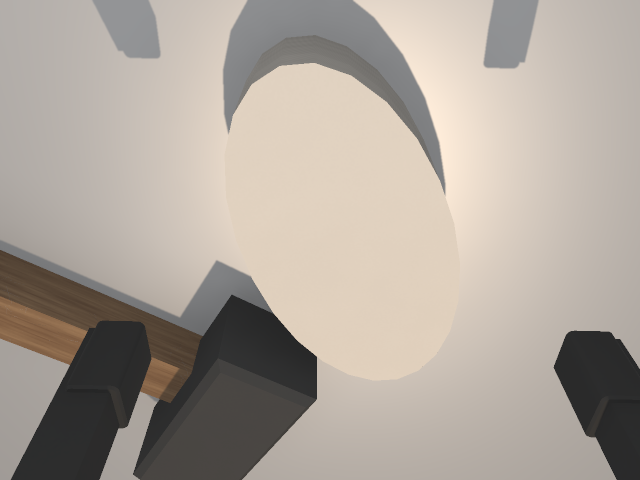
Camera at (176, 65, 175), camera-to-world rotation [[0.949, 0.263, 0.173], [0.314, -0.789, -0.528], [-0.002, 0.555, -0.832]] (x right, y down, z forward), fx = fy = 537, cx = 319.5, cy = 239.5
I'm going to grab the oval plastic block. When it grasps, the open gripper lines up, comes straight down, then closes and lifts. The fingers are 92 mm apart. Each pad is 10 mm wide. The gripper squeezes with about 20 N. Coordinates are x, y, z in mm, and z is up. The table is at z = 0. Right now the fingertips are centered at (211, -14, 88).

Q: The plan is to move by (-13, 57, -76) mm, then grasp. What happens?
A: The fingers miss it, and close on air.

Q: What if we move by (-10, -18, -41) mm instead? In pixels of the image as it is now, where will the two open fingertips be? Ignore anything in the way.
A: (143, 279) and (448, 285)

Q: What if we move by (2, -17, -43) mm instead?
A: (183, 280) and (481, 287)
